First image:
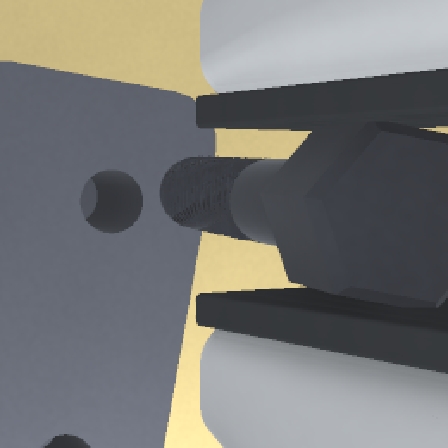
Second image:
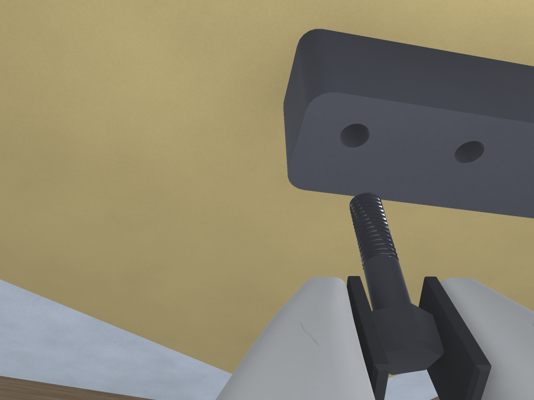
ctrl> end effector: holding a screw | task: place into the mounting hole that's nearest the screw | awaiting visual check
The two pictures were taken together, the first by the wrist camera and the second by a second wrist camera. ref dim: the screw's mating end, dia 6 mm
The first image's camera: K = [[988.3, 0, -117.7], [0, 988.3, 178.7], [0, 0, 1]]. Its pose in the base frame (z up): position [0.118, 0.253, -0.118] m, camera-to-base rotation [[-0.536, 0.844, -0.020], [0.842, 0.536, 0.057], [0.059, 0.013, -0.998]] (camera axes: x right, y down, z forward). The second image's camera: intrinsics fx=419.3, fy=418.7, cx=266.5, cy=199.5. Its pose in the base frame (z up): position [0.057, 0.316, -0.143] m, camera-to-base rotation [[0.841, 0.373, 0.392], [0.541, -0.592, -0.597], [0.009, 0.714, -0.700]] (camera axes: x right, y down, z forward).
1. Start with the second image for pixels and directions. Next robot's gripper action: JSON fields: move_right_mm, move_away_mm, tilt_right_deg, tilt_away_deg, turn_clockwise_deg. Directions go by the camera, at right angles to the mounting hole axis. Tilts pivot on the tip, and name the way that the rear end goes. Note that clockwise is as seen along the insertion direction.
{"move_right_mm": 1.3, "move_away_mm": 1.0, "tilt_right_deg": -1, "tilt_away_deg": 0, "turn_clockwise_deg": 0}
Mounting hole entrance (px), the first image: (111, 201)
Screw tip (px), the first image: (193, 192)
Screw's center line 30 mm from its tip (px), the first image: (407, 216)
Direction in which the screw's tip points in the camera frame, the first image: [-0.06, -0.03, 1.00]
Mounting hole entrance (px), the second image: (354, 135)
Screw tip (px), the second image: (364, 202)
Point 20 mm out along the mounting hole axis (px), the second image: (371, 199)
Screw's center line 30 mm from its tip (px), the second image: (405, 360)
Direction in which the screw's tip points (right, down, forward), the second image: [-0.02, -0.72, 0.70]
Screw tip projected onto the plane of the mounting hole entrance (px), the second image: (348, 134)
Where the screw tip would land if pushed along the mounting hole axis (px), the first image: (116, 186)
